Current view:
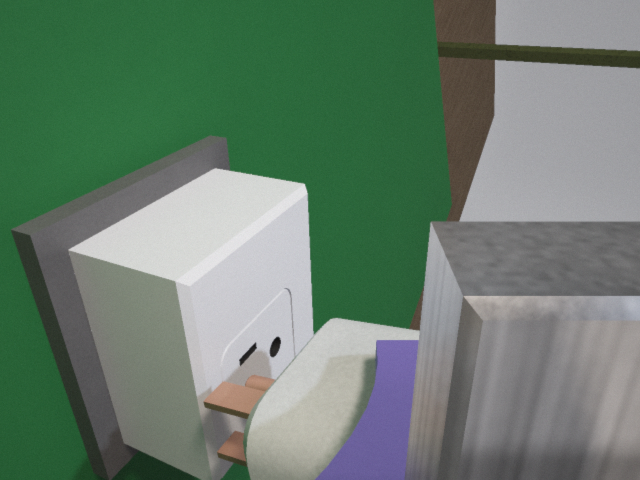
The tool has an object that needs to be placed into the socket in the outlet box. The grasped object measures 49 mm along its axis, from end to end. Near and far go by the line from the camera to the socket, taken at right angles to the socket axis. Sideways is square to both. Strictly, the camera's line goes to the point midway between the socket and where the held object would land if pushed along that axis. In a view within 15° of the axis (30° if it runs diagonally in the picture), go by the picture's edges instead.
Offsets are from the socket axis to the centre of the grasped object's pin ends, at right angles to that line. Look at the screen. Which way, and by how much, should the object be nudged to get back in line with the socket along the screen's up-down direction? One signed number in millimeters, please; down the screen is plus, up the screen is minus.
-10.3 mm
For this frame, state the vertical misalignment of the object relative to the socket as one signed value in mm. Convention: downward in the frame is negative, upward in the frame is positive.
-10.3 mm
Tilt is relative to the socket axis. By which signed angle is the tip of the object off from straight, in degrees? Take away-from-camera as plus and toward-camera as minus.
+6°
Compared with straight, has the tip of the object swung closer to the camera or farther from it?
farther
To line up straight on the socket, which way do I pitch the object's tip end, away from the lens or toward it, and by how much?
Toward the lens, 6°
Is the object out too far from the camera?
No
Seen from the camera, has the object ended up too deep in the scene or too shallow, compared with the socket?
Too shallow
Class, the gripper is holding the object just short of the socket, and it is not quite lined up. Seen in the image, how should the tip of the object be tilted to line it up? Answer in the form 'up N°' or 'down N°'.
up 5°
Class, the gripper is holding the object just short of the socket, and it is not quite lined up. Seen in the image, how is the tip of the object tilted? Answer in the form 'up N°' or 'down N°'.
down 5°
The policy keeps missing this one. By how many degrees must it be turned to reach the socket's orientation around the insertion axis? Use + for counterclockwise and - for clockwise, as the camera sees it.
2°
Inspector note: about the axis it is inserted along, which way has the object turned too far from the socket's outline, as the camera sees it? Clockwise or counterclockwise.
clockwise
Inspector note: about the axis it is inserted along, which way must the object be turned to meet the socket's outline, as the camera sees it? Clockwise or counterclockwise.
counterclockwise
